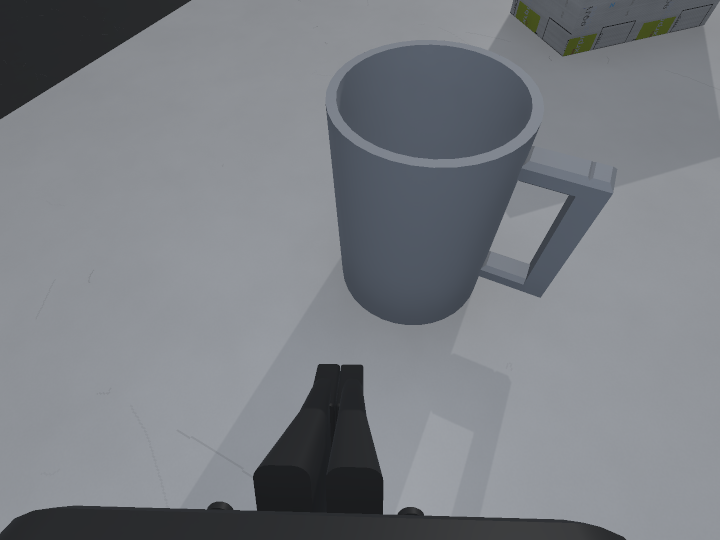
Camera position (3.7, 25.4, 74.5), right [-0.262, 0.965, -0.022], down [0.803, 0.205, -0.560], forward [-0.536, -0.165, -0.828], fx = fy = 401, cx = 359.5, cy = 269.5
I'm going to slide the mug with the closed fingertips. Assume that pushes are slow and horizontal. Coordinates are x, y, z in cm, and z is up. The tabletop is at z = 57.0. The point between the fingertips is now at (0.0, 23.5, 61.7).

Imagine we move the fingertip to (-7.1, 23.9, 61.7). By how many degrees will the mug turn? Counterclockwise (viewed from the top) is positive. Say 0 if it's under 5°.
-7

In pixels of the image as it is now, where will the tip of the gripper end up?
(401, 227)

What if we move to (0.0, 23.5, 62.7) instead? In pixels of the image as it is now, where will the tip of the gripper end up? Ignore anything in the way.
(340, 377)
